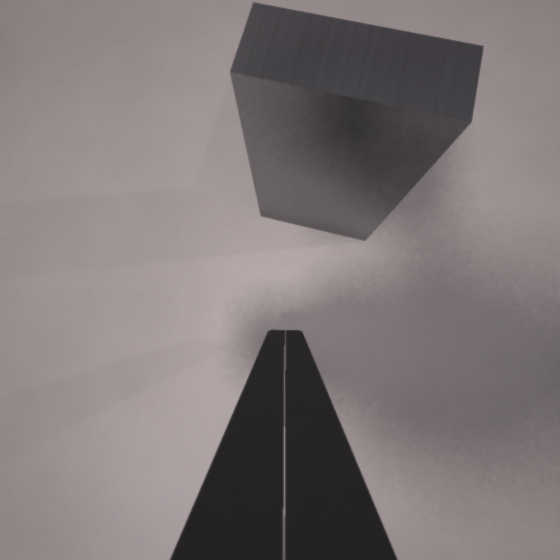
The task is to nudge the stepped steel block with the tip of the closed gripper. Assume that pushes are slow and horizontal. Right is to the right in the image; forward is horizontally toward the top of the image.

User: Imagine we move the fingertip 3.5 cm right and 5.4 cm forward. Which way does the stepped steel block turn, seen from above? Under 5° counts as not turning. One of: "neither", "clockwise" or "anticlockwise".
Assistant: anticlockwise

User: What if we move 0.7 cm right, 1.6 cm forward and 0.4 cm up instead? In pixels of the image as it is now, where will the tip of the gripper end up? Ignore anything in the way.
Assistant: (306, 287)

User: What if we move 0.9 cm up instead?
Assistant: (285, 334)

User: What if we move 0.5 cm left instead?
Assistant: (271, 334)
